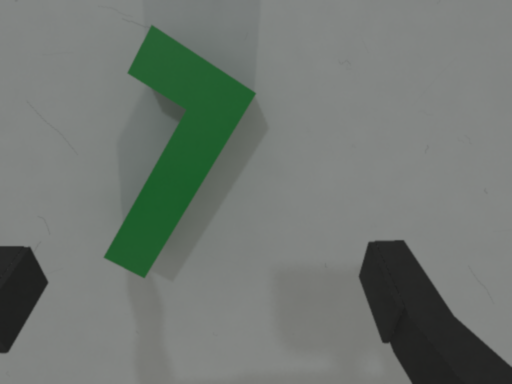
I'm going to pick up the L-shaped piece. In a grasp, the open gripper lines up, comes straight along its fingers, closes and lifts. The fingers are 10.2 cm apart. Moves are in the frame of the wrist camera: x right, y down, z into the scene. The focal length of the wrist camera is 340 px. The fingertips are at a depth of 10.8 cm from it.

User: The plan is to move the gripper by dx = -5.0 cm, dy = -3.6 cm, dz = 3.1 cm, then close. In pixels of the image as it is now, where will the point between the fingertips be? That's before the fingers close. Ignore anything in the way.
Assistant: (94, 157)

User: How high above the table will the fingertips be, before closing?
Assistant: 2.1 cm

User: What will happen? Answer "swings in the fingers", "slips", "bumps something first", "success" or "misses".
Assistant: bumps something first
